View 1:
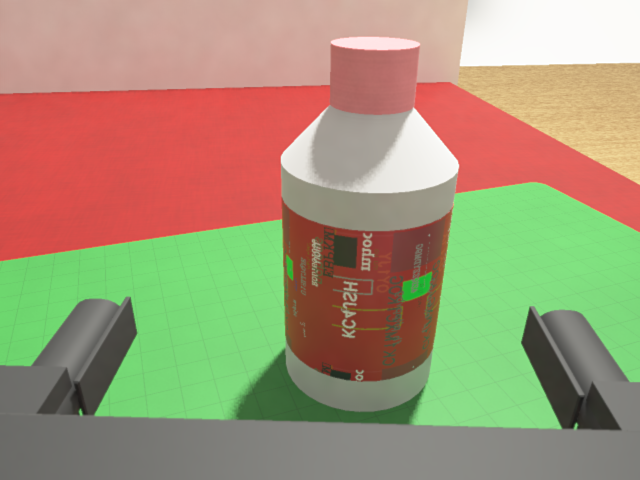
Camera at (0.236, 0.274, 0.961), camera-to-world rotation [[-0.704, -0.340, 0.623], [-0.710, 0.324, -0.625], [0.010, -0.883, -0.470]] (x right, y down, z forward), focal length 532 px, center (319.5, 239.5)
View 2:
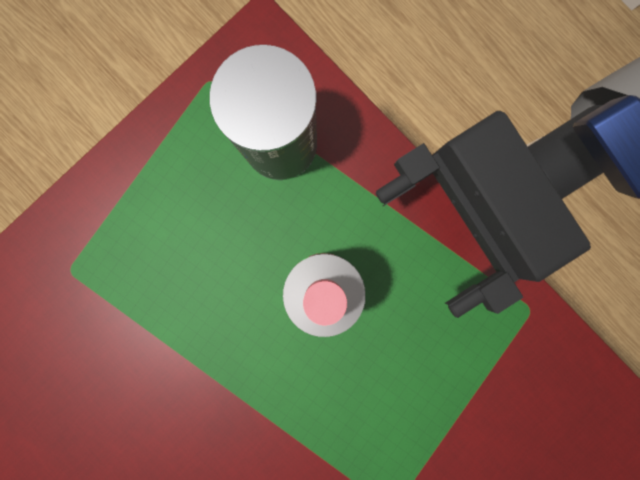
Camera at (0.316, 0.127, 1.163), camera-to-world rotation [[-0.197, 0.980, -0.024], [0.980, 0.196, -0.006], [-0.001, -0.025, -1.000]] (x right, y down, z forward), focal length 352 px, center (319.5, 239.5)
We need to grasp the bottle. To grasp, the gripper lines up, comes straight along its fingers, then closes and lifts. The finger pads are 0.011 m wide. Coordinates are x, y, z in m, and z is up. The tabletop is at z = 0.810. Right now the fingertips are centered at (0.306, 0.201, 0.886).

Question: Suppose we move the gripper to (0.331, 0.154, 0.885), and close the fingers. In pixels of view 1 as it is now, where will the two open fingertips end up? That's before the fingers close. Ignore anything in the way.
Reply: (232, 225) and (518, 232)

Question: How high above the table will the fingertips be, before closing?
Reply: 0.075 m

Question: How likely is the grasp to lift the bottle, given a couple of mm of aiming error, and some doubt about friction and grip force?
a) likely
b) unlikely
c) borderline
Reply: b
